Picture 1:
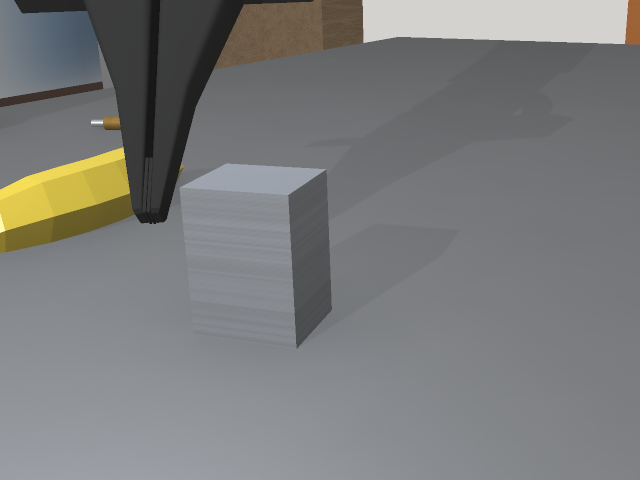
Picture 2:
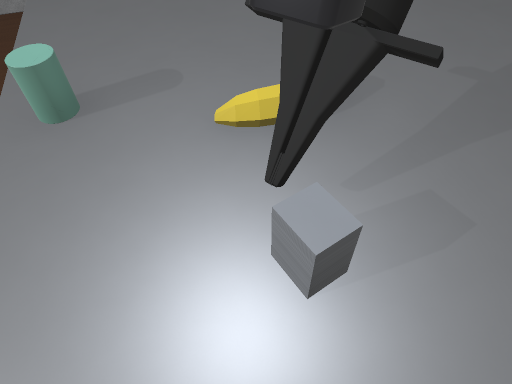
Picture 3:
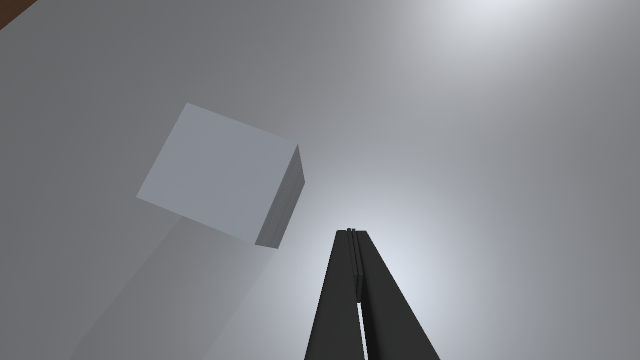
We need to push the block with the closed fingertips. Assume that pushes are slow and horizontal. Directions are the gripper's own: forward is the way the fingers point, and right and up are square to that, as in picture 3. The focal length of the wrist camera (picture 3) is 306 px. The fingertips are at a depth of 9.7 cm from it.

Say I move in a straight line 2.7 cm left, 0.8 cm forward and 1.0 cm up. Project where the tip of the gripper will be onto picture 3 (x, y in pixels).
(267, 200)

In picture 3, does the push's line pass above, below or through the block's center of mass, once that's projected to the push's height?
Through it

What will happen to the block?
It slides along with almost no turn.
